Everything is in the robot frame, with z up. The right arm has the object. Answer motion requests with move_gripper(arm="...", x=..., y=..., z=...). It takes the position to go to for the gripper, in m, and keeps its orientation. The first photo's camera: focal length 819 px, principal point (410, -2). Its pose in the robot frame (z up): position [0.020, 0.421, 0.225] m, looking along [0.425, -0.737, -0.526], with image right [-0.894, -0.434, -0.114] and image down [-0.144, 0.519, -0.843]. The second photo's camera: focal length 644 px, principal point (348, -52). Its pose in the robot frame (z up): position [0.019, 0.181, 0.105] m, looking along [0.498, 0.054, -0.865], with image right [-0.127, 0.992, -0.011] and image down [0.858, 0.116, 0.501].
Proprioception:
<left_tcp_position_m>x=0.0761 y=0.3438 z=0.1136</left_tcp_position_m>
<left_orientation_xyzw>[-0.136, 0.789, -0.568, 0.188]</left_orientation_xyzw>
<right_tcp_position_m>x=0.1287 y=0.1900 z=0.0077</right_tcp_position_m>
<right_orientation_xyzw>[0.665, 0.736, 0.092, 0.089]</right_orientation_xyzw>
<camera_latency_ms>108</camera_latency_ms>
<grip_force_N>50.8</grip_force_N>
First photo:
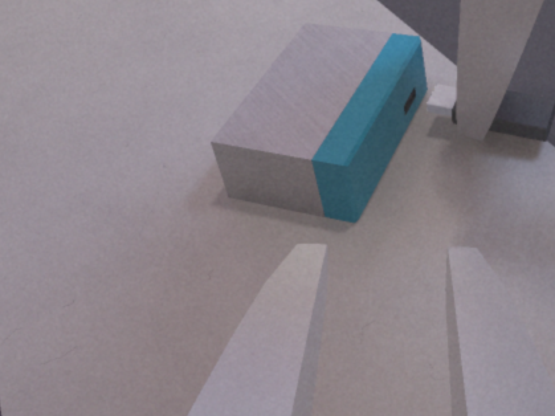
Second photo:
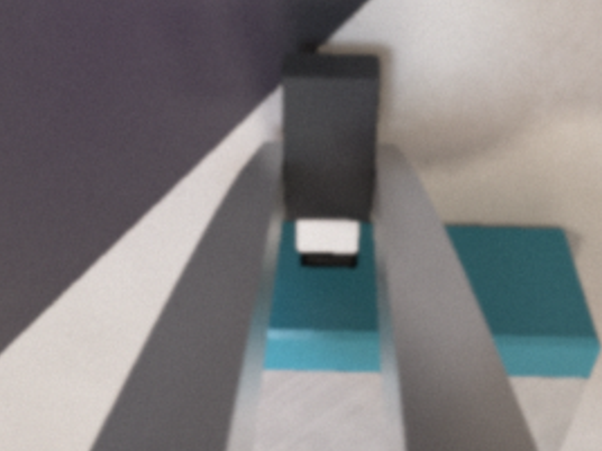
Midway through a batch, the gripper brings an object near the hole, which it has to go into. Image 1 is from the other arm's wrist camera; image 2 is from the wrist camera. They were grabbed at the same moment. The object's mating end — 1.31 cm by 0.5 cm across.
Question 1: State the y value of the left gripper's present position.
0.3438 m
